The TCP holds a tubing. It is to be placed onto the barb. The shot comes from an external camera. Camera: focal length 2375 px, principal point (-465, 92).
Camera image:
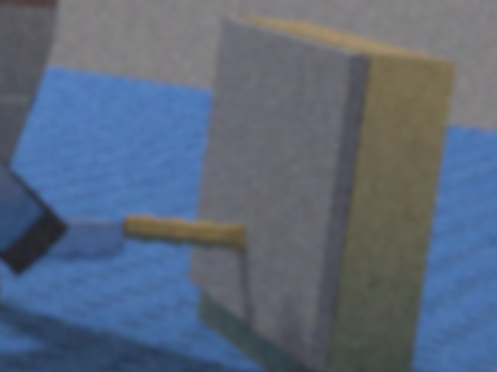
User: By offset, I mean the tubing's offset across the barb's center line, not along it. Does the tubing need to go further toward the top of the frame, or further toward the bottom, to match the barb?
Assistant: Further toward the top

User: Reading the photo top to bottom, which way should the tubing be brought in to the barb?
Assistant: Toward the top

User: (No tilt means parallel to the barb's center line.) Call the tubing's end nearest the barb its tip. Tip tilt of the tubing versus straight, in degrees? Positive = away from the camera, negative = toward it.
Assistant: +33.1°

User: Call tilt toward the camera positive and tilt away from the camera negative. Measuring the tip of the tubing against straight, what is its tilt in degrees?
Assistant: -33.1°
